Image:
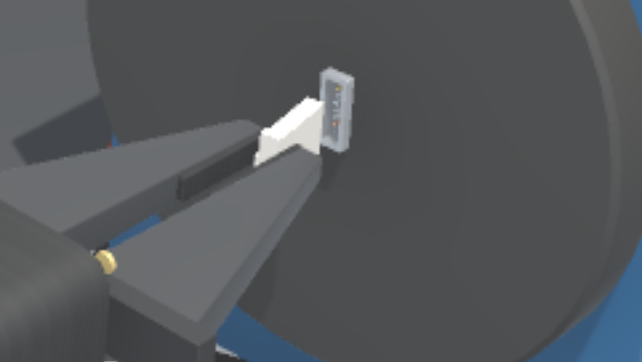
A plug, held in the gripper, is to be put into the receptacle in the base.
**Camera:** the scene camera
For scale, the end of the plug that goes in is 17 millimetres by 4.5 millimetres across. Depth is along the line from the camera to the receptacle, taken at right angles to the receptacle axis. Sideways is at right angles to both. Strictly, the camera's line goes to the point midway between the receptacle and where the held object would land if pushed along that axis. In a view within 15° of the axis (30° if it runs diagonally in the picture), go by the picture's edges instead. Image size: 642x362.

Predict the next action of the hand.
Swing the plug's tail end 6° up in the image and 5° away from the camera, pivoting on its leading end. Shift the plug 1 mm up in the image and 2 mm toward the camera. Then push it straight in.
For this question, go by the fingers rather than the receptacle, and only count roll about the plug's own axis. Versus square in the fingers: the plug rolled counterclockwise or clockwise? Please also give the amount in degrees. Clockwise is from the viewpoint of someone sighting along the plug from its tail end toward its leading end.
0°
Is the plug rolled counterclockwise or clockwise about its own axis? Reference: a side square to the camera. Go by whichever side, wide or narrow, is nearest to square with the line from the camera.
Counterclockwise
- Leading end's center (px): [313, 129]
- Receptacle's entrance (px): [331, 112]
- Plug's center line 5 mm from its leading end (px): [303, 138]
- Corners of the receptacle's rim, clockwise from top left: [325, 78], [342, 84], [337, 146], [321, 139]
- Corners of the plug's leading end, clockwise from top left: [308, 96], [324, 102], [318, 162], [302, 156]
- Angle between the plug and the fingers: 8°
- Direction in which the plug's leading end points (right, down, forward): [0.61, -0.33, 0.72]
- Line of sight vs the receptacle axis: 44°
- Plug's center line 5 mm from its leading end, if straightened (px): [301, 137]
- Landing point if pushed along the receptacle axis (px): [330, 119]
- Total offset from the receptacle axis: 2 mm
